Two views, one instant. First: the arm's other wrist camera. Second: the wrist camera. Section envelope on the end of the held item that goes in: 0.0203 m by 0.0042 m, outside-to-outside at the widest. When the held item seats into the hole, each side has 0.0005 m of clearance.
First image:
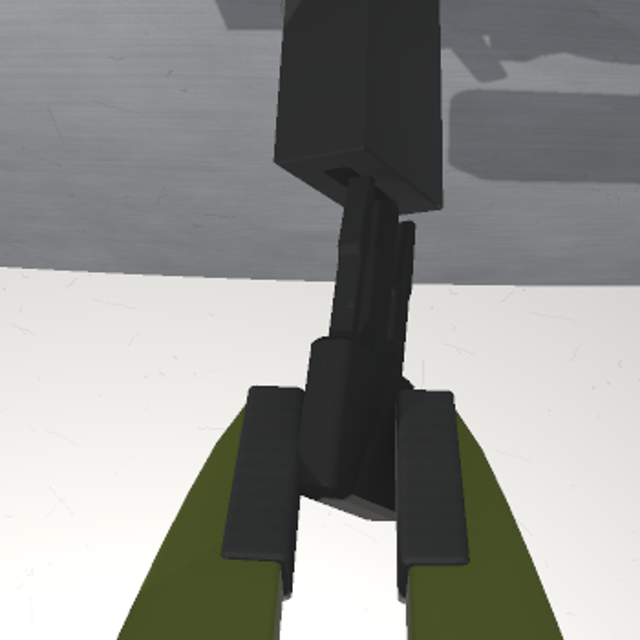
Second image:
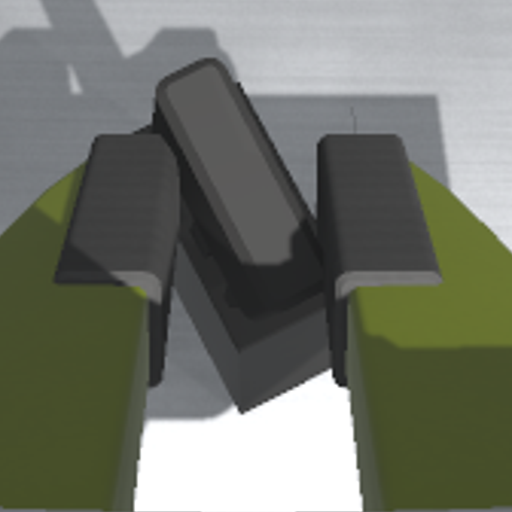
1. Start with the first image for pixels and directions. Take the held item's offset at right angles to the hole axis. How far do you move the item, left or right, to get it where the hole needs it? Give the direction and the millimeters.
4 mm left
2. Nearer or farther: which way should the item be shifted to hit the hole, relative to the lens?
Farther
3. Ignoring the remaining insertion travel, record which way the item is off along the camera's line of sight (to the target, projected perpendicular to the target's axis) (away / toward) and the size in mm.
Toward, 5 mm
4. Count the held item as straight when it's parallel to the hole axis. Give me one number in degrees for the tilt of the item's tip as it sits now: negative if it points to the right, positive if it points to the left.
-5°
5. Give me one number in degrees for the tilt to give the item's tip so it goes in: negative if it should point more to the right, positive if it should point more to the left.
+5°
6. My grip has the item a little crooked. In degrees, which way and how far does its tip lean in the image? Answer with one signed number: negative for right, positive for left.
-5°
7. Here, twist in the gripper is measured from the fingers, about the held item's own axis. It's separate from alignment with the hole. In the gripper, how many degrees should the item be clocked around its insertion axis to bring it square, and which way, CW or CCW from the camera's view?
28° CW
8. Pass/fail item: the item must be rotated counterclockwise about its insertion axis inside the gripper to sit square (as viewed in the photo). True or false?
False
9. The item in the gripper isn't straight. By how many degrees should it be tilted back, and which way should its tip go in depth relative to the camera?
10°, tip toward the camera
